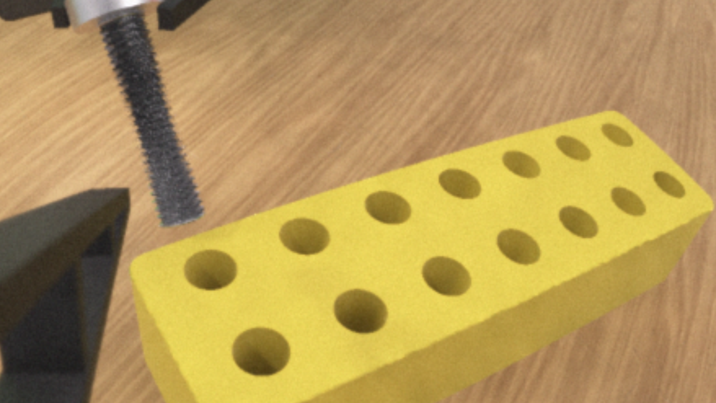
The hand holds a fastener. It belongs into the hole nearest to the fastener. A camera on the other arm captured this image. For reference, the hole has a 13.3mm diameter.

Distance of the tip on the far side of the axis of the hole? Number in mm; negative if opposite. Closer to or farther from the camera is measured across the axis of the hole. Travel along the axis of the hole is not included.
6.6
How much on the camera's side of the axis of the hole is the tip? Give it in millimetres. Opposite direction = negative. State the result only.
-6.6
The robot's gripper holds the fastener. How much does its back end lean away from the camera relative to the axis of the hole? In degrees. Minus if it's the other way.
36
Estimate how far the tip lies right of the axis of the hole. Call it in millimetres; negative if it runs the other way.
-6.0
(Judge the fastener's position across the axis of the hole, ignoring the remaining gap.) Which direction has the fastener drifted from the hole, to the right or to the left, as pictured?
It has drifted to the left.
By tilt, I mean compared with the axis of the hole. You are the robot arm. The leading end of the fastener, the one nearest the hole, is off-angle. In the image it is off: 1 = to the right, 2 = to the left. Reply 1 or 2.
1
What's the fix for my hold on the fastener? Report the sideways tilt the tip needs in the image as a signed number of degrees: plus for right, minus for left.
-14°
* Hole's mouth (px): (210, 269)
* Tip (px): (183, 221)
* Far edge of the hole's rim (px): (209, 249)
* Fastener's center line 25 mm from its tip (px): (153, 121)
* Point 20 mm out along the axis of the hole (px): (208, 210)
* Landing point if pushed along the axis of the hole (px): (185, 250)
